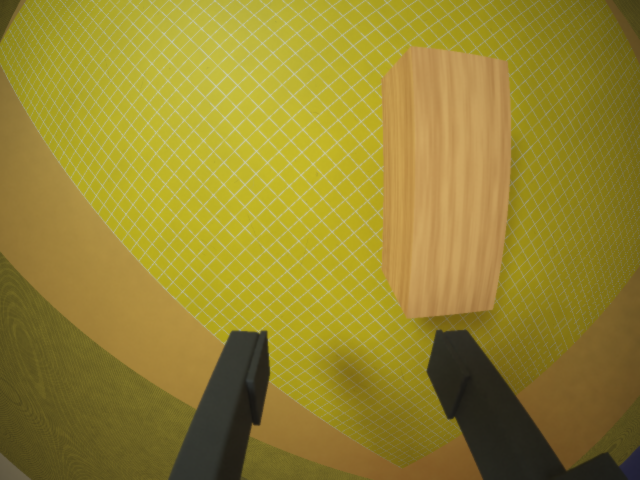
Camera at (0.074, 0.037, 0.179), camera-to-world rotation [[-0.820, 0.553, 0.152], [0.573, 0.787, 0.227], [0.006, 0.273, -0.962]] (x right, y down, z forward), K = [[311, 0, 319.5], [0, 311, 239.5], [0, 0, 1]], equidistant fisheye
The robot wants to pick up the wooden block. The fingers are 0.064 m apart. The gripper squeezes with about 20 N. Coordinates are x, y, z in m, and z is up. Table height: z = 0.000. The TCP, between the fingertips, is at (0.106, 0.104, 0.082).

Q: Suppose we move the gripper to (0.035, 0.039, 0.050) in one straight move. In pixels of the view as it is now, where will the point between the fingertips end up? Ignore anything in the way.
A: (397, 107)

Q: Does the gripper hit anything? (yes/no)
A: yes

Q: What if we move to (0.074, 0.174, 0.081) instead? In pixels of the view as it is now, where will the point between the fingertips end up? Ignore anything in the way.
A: (477, 403)
